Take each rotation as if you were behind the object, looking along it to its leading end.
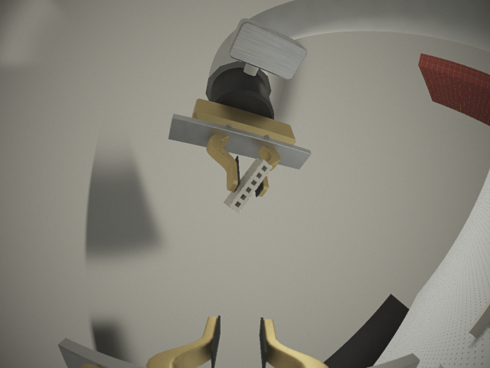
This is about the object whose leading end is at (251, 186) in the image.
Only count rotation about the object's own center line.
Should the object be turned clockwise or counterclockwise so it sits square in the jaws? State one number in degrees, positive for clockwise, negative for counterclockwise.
26
